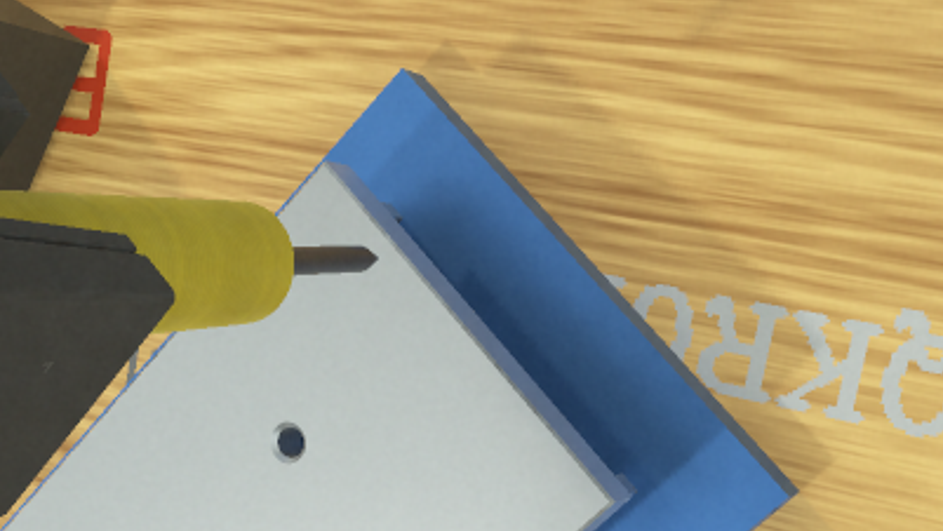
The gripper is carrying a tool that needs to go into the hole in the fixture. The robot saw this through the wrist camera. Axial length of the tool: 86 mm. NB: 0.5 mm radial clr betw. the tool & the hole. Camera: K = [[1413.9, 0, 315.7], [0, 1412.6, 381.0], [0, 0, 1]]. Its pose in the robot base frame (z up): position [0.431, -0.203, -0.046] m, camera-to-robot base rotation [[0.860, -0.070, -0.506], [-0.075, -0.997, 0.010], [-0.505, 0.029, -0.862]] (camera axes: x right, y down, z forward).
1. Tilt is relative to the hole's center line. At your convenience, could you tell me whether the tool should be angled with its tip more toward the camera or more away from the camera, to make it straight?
Toward
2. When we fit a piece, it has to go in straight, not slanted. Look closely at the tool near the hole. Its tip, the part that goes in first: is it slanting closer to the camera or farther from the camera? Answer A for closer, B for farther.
B
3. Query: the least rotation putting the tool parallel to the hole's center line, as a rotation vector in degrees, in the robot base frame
[-4, -3, 0]
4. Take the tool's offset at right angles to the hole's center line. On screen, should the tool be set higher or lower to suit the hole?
lower
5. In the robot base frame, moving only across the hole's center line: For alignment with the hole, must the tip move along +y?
no
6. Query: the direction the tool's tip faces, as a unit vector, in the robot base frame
[-0.06, 0.07, -1.00]
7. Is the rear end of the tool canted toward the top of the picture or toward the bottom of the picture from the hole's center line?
down
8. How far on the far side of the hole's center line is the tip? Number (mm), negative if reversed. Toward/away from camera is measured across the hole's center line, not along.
-20.1
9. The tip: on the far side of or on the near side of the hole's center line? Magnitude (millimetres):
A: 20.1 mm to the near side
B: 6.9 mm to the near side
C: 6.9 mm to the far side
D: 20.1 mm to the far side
A
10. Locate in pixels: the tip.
(376, 258)
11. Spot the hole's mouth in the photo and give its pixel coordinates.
(287, 442)
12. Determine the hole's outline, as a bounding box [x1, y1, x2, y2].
[274, 427, 301, 458]
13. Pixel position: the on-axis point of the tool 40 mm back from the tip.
(198, 264)
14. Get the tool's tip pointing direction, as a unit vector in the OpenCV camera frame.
[0.45, -0.09, 0.89]
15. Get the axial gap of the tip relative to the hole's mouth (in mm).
11.7 mm
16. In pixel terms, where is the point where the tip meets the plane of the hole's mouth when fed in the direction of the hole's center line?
(420, 262)
